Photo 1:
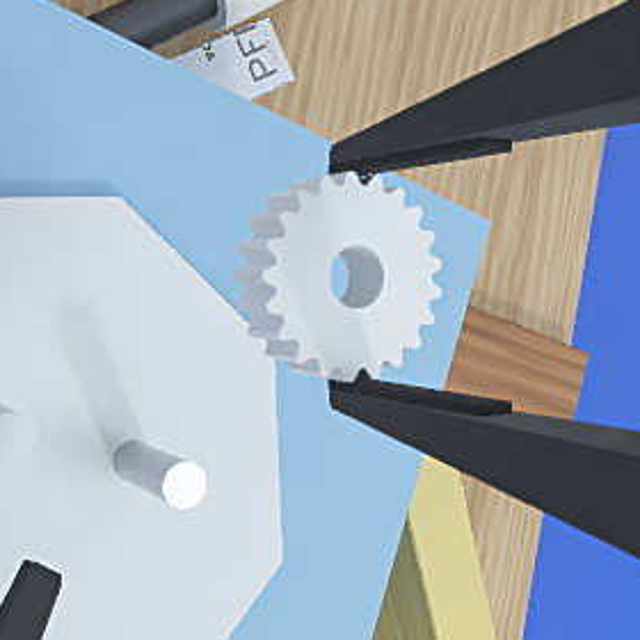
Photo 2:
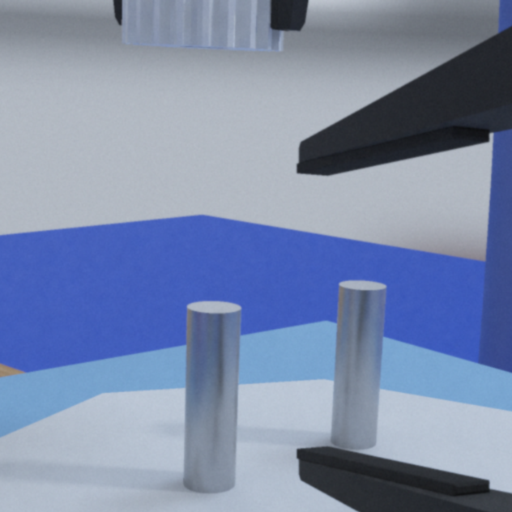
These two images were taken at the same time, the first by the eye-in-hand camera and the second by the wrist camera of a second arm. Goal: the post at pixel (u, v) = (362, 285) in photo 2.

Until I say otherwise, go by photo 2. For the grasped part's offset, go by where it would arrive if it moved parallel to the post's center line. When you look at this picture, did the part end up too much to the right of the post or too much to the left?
left
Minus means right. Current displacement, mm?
31 mm
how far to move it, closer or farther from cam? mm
closer, 23 mm
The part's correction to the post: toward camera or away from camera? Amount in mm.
Toward camera, 23 mm.
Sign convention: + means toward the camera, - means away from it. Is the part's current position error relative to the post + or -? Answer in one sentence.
The error is -.
